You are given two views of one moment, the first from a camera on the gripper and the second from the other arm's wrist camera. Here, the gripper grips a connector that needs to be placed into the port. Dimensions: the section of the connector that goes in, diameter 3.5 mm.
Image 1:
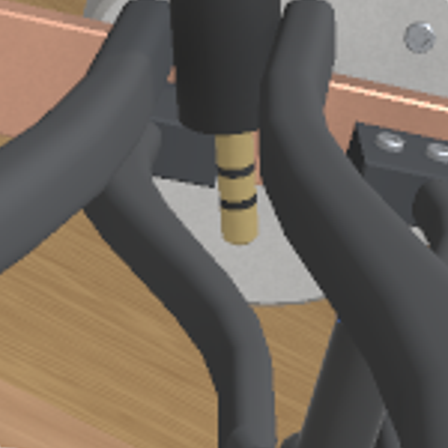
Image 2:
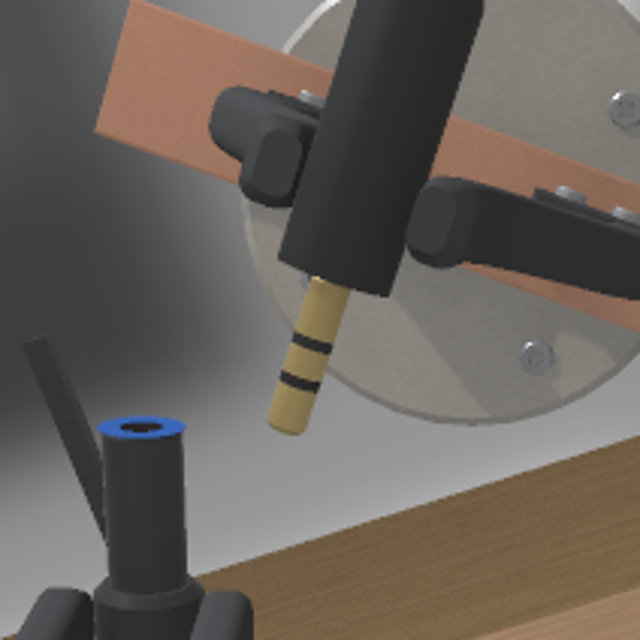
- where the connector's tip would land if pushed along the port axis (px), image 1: x=235, y=256
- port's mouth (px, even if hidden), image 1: x=375, y=319
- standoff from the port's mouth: 0.002 m
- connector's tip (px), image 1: x=240, y=239
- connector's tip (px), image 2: x=284, y=430
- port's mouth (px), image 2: x=141, y=427
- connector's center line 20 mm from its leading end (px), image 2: x=355, y=208
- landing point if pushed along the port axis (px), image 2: x=284, y=452
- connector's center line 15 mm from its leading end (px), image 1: x=231, y=101

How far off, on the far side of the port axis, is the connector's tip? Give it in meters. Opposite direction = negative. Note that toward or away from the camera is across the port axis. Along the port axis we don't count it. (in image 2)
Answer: -0.009
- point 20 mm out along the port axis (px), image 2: x=131, y=203
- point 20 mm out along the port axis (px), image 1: x=434, y=133

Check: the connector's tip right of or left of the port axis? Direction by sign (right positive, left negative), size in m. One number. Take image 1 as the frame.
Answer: -0.015

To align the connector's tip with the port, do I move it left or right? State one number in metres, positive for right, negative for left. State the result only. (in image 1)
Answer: 0.015
